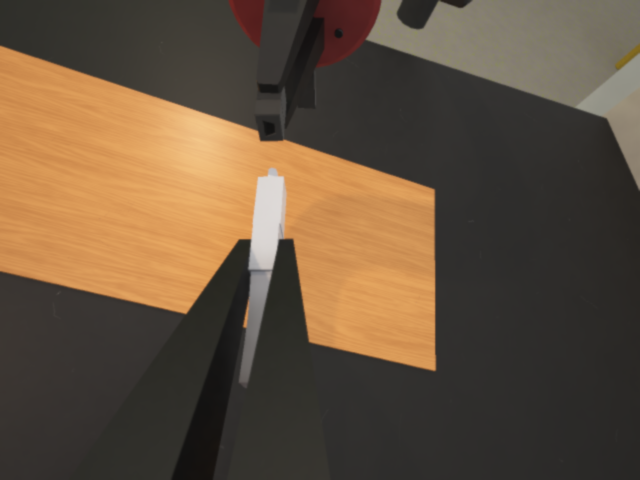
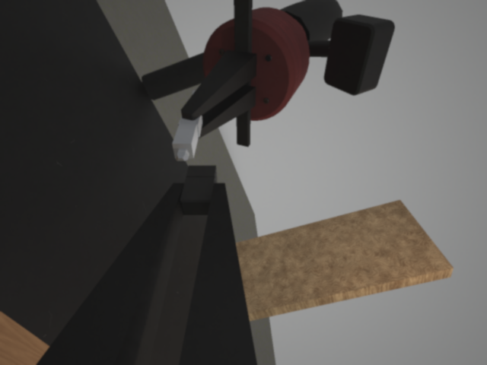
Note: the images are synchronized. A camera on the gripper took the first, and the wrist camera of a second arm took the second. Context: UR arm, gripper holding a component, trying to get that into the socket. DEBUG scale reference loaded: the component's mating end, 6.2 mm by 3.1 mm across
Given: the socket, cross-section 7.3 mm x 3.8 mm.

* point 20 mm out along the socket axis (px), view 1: (265, 169)
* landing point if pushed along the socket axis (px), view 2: (177, 171)
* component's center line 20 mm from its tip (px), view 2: (186, 138)
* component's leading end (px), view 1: (274, 170)
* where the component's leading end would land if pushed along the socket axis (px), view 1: (275, 153)
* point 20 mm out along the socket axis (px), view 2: (207, 148)
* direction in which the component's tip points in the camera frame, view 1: [0.00, -0.85, 0.53]
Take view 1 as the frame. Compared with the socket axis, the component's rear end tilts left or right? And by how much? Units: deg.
0°
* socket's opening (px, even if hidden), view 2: (203, 172)
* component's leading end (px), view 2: (180, 159)
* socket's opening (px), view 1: (269, 128)
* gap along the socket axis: 9.3 mm
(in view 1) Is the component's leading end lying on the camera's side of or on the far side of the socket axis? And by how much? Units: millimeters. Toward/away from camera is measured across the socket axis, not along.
12.0 mm to the far side
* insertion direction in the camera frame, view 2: [0.00, 0.66, -0.75]
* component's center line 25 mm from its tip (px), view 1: (269, 224)
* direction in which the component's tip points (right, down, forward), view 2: [0.00, 0.66, -0.75]
